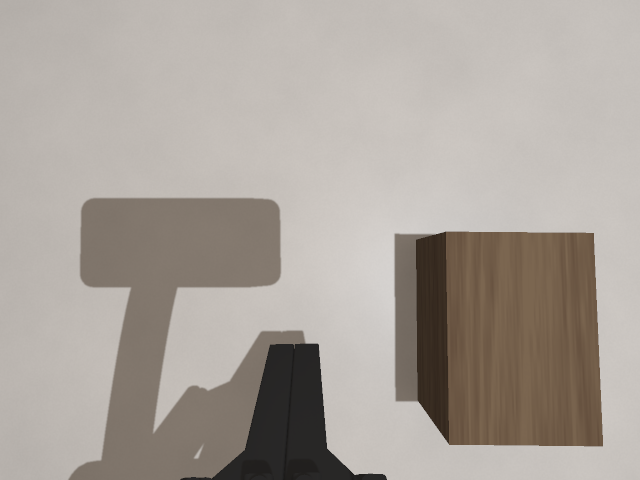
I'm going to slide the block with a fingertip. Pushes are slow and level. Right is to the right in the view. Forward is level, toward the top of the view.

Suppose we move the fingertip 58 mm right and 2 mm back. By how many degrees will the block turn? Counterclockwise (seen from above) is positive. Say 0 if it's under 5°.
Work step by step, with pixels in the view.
The push goes from (295, 358) to (457, 365).
In the view, it goes mostly right.
The center of mass is at (494, 326).
The push's line passes below the center of mass.
Pushing right, below the center of mass, turns it counterclockwise.
Answer: 19

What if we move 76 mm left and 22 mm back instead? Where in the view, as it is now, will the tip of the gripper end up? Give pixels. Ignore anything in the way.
(79, 421)

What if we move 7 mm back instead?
(295, 377)

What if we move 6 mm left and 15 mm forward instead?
(278, 315)

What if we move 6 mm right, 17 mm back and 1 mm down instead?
(312, 406)
